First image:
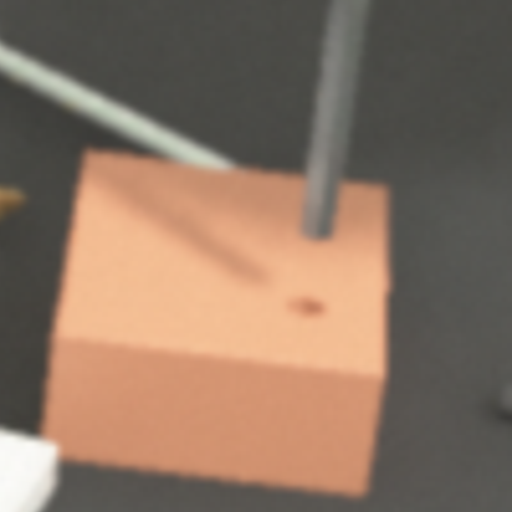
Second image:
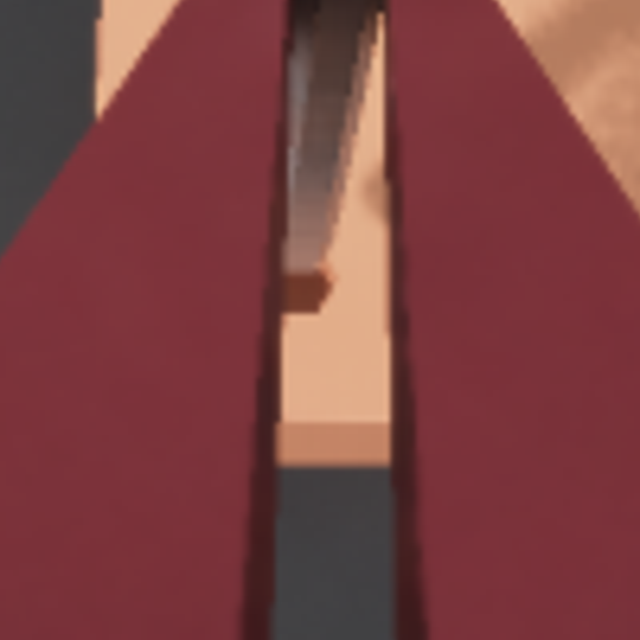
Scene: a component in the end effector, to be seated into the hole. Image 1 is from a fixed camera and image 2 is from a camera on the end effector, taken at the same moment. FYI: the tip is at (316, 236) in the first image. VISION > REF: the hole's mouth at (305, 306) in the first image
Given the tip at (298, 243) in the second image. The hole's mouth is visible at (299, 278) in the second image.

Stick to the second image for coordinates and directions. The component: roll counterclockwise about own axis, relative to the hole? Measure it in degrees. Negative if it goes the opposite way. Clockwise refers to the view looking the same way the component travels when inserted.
0

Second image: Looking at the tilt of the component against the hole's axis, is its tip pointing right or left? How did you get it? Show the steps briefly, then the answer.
Tip at (298, 243)
30 mm back along its center line: (319, 113)
If it were straight, that would be at (292, 114)
The difference has a component of 27.1 px right
At about 16.4 px/mm, that's 27.1 / 16.4 = 1.7 mm
Its top leans asin(1.7 / 30) = 3° that way, so its tip points left
=> Left

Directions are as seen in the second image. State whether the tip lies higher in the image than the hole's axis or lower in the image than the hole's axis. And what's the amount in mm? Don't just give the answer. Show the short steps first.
Tip at (298, 243), hole at (299, 278)
Gap along the axis ≈ 10.1 mm
Pushed straight in, it lands at (300, 278)
Its miss has a component of 0.0 px down in the image
Scale that way ≈ 13.25 px/mm
Offset = 0.0 / 13.25 = 0.0 mm
=> 0.0 mm

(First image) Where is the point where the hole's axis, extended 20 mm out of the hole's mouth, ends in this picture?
(326, 165)

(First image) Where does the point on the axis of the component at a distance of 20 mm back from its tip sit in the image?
(337, 88)

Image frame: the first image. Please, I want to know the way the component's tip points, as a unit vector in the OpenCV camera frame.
[-0.09, 0.86, 0.50]

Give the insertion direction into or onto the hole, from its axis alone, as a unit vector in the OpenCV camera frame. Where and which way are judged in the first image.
[-0.09, 0.83, 0.54]

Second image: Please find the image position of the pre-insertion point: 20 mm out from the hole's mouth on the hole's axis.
(296, 205)

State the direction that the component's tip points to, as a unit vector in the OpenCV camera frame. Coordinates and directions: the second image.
[-0.07, 0.47, 0.88]

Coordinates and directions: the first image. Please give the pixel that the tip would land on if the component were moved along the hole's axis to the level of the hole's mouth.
(305, 306)

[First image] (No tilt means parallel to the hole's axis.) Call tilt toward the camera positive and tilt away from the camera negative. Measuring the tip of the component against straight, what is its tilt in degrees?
+3°
